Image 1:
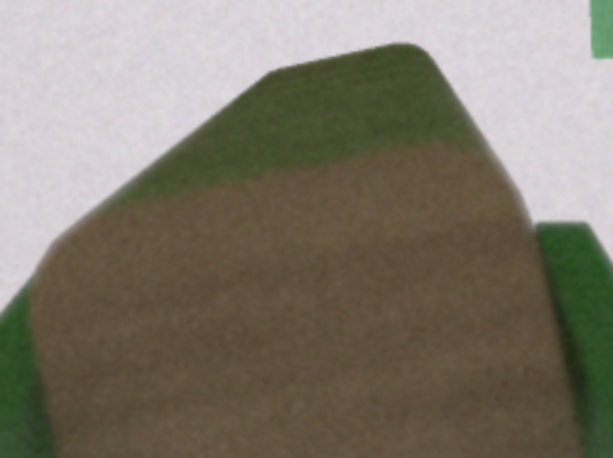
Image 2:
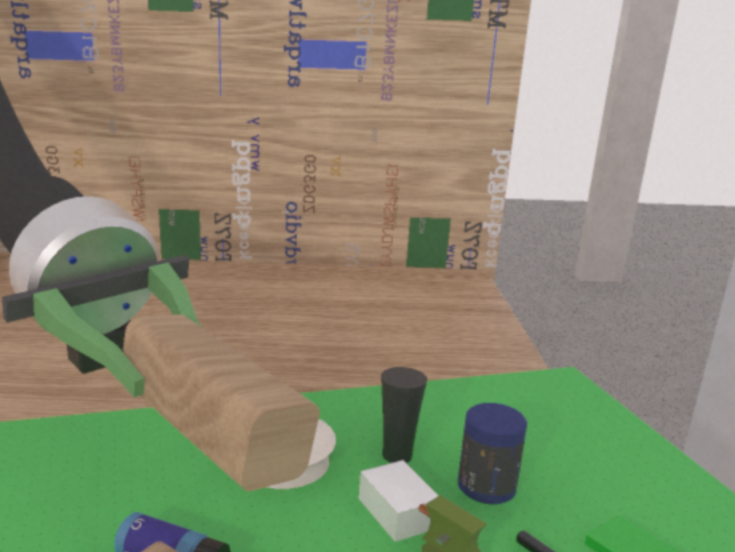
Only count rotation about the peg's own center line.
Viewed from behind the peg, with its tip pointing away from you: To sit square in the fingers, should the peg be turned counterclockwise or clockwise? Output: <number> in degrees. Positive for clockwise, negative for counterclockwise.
12
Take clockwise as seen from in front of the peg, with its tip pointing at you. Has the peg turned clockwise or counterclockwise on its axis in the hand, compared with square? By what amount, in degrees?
Clockwise, 12°
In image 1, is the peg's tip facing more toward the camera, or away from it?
Away
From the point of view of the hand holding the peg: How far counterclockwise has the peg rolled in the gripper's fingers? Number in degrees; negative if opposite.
12
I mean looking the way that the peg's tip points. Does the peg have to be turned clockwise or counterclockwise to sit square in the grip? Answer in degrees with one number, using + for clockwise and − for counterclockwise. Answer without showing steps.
12
